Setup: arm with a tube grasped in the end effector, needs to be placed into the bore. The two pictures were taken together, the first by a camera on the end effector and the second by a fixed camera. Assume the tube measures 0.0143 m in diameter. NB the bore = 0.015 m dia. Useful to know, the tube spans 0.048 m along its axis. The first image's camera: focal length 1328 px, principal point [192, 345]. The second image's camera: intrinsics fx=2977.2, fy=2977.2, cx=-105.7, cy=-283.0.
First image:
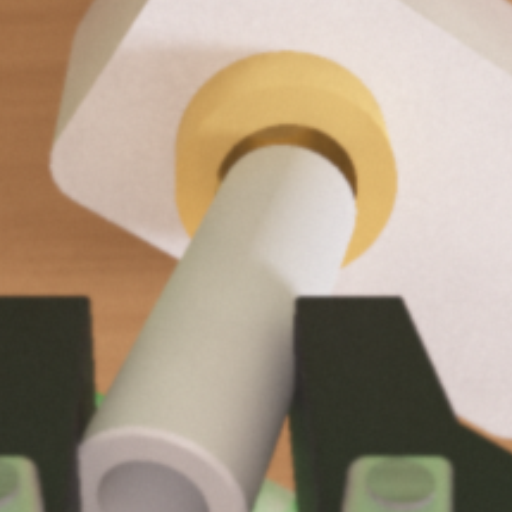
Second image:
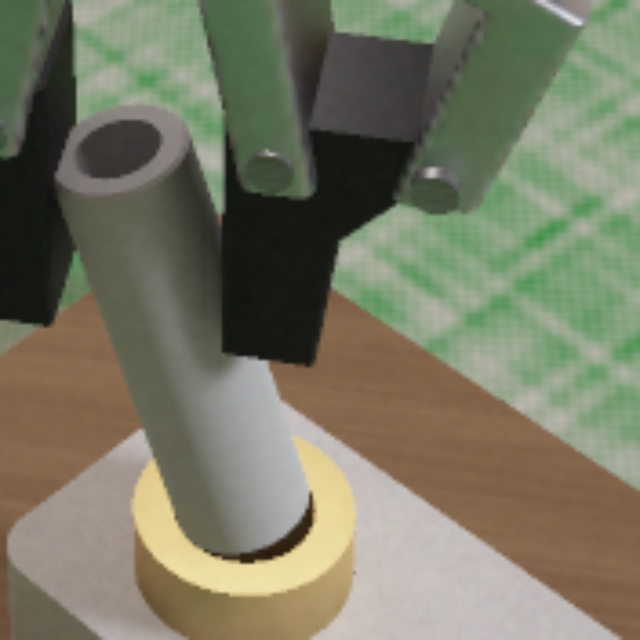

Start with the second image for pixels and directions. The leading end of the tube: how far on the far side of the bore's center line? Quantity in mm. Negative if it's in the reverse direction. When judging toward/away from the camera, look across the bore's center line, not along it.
-1.1
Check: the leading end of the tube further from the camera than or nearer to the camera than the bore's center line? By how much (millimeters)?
Nearer, 1.1 mm
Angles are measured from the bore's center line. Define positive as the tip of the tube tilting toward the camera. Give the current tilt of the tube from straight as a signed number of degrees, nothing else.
3
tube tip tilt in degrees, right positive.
15
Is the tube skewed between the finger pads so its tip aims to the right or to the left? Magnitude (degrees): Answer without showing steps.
Right, 15°
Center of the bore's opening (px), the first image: [286, 189]
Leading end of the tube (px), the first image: [287, 208]
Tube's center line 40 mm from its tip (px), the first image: [183, 439]
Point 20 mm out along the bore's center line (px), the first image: [298, 291]
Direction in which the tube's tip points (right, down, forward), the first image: [0.26, -0.54, 0.80]
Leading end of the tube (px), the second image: [242, 502]
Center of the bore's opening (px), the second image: [244, 507]
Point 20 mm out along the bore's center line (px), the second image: [245, 372]
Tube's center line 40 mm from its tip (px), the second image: [140, 214]
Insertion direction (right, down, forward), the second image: [0.05, 0.83, 0.55]
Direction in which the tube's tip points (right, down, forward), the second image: [0.31, 0.83, 0.46]
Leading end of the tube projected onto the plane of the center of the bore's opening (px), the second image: [242, 515]
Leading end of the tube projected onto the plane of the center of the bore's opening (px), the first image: [286, 199]
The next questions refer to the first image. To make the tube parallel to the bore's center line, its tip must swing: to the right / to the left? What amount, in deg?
Left, 15°
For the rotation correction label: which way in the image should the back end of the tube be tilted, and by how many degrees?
Right, 15°
